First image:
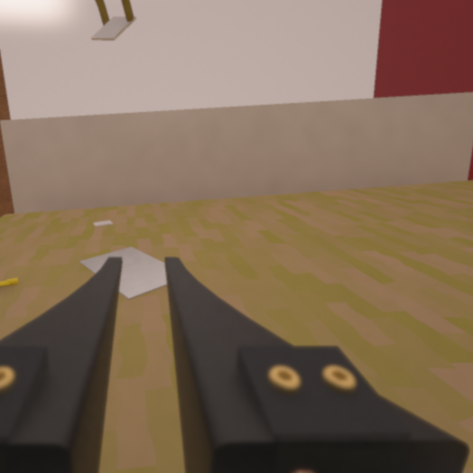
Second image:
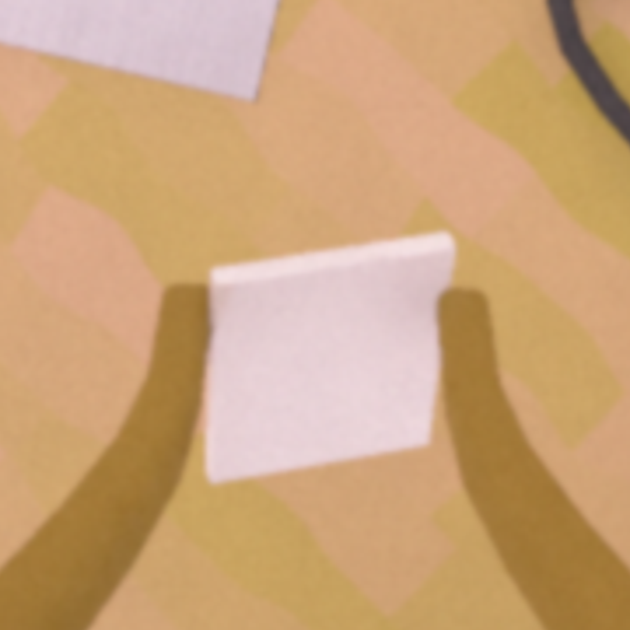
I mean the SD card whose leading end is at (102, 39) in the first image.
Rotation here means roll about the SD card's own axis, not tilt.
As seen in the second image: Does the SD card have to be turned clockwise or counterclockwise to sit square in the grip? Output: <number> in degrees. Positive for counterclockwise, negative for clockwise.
-15

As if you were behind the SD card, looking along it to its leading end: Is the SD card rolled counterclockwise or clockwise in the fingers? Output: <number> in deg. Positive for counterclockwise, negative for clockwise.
15

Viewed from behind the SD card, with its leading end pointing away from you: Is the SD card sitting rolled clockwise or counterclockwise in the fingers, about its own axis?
counterclockwise

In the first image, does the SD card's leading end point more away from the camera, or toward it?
toward
